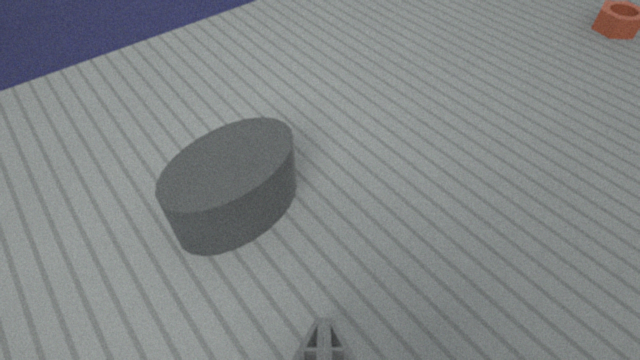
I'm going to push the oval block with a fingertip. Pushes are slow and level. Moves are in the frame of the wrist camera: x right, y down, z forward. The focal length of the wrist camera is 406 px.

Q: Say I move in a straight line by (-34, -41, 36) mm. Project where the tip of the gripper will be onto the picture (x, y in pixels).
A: (242, 199)

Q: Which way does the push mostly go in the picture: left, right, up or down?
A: up

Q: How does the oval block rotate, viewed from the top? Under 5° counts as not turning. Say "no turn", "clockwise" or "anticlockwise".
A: no turn
